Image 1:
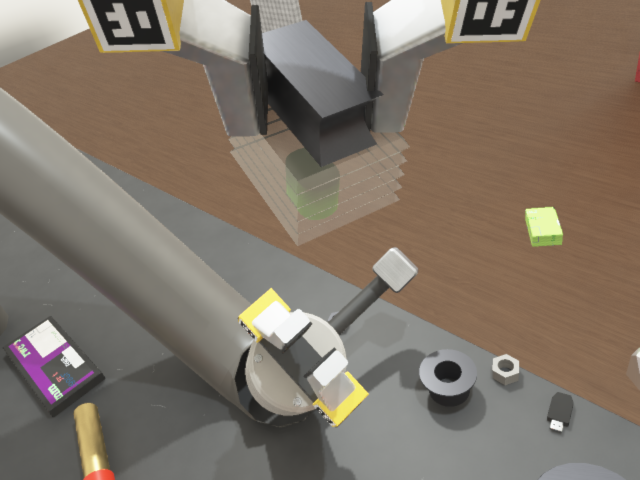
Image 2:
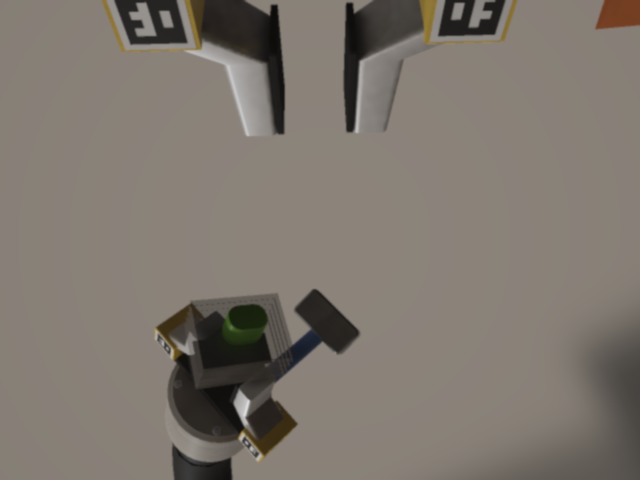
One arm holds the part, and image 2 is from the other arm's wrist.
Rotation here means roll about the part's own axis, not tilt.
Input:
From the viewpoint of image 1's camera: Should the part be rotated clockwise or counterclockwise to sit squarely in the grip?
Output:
clockwise

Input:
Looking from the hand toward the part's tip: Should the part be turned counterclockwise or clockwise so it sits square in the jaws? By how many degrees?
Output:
clockwise, 29°

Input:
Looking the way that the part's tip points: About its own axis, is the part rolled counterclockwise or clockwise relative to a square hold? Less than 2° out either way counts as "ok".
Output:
counterclockwise
